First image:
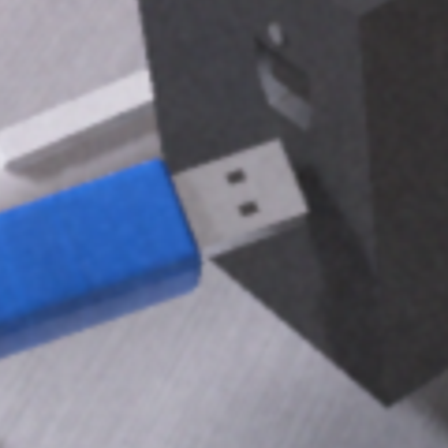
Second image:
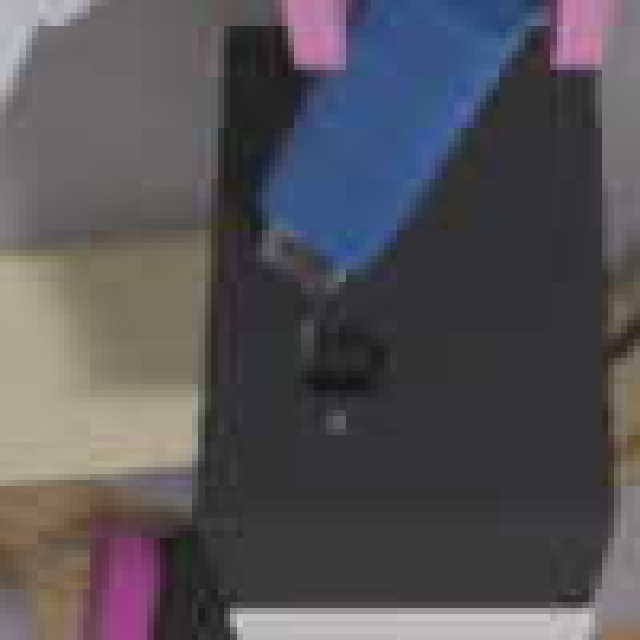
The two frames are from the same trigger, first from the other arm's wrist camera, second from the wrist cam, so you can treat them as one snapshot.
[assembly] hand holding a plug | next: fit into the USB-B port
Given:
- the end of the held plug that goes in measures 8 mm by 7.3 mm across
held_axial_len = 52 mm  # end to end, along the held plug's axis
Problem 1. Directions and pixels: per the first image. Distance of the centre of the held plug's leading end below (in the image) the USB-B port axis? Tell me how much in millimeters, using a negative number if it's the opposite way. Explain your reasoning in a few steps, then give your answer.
Tip at [292, 185], USB-B port at [284, 86]
Gap along the axis ≈ 2.4 mm
Pushed straight in, it lands at [311, 174]
Its miss has a component of 89.2 px down in the image
Scale that way ≈ 9.96 px/mm
Offset = 89.2 / 9.96 = 9.0 mm
Answer: 9.0
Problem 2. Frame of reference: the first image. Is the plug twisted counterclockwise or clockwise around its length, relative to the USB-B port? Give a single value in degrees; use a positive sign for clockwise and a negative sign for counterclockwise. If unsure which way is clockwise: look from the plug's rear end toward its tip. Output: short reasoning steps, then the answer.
Across its tip, its midline runs from [278, 150] to [306, 221]
Matched to the USB-B port, that would run from [278, 161] to [306, 209]
So it's rolled about 32° clockwise
Answer: 32
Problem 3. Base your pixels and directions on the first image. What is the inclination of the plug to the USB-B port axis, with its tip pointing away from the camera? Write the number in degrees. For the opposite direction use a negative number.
-14
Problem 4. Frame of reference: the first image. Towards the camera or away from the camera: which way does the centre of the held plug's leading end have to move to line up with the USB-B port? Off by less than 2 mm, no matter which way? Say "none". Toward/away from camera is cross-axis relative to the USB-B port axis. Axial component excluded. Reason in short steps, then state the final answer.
The first image: tip at [292, 185], USB-B port at [284, 86]
The second image: tip at [308, 253], USB-B port at [338, 355]
Let g be the gap along the axis, d the offset away from the first image's camera, and s the offset downward in the first image
s ≈ 9.0 mm
In the first image it looks 4.2 mm out along the axis: 0.9 g + 0.44 d - 0.01 s = 4.2
In the second image it looks -1.5 mm across the axis (right is positive): 0.81 d - 0.59 s = -1.5
Solving: g = 2.5 mm, d = 4.7 mm
Answer: Towards
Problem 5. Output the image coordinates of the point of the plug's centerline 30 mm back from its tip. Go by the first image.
[11, 282]
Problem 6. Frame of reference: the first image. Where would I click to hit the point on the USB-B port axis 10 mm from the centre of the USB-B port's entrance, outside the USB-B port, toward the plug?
[204, 132]
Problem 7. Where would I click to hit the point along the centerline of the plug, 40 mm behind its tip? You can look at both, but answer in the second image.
[430, 35]
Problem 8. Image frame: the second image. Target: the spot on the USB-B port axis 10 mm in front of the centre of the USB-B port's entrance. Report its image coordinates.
[332, 315]
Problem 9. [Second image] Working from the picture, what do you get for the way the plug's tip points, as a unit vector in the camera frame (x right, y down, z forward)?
[-0.31, 0.49, 0.82]
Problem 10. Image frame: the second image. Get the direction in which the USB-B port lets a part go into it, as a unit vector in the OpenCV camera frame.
[0.00, 0.48, 0.88]
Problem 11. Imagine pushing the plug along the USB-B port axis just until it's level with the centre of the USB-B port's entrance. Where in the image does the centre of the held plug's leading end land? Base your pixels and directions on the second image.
[309, 264]
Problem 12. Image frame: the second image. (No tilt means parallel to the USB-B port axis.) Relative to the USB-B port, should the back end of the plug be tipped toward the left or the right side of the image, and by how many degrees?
Toward the left side, 18 degrees
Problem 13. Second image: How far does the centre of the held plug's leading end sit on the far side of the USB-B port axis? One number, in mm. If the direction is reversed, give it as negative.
10.0
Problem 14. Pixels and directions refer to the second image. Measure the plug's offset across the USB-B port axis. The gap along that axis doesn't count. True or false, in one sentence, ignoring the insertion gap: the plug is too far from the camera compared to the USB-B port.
True, it is too far from the camera.
